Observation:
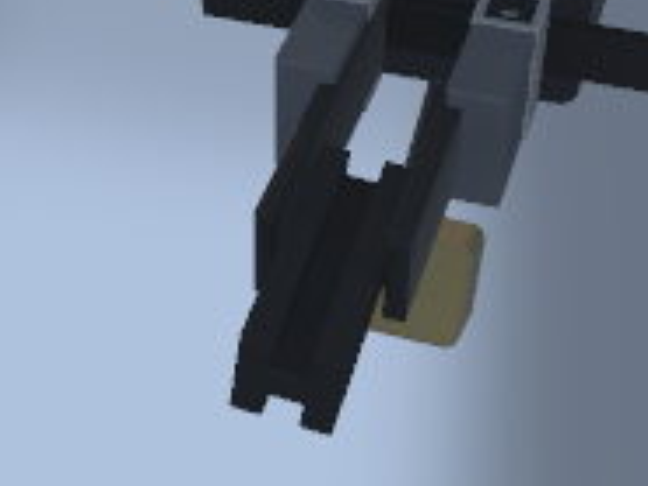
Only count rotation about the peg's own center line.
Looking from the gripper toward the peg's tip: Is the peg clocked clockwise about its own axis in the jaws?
no
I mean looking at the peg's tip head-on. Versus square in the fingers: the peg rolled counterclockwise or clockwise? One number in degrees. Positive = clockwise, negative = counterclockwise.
+7
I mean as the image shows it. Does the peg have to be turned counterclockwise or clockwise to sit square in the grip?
counterclockwise
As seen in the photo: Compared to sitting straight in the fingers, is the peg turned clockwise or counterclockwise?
clockwise
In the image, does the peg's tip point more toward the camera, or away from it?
toward
